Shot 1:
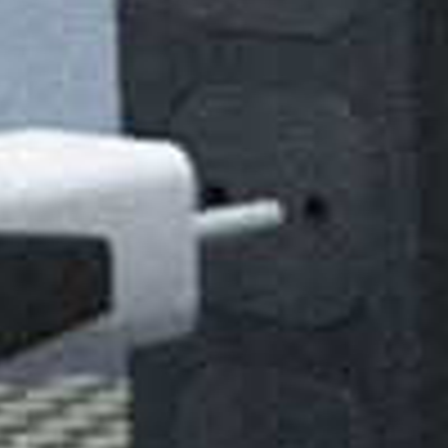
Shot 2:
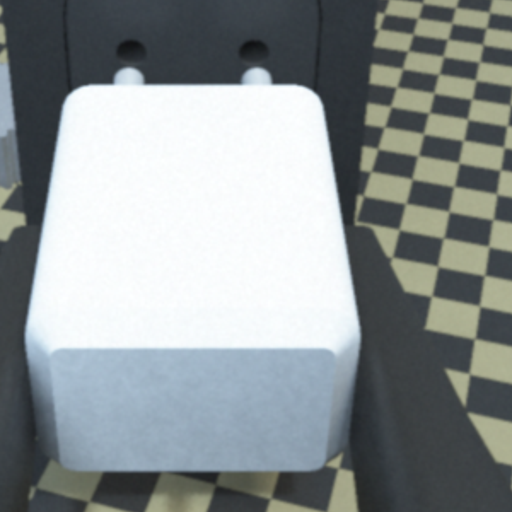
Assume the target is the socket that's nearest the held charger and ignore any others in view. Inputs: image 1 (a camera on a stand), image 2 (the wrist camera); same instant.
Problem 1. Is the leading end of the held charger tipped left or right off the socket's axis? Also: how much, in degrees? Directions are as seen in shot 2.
0 deg
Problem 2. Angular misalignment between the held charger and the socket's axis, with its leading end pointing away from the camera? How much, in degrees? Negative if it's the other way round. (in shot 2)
0
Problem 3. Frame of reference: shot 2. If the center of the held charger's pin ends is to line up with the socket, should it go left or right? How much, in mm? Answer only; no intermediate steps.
0.0 mm
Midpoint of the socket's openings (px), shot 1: [265, 205]
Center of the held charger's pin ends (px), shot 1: [224, 212]
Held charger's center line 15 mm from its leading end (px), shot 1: [139, 227]
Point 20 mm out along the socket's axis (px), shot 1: [153, 223]
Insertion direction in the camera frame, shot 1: [0.73, -0.15, 0.67]
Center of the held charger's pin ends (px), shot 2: [192, 79]
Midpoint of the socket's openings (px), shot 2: [192, 52]
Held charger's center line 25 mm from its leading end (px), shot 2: [192, 180]
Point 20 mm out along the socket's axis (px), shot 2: [192, 125]
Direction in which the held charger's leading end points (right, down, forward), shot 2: [0.00, -0.58, 0.81]
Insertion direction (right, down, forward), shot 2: [0.00, -0.58, 0.82]
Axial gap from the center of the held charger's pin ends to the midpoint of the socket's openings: 7.5 mm
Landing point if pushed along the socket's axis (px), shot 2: [192, 53]
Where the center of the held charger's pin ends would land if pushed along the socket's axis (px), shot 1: [265, 205]
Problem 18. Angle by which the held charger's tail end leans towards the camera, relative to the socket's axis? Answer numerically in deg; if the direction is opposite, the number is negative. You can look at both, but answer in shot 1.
0
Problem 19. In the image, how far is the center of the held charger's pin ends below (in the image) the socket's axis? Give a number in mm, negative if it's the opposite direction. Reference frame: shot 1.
0.1
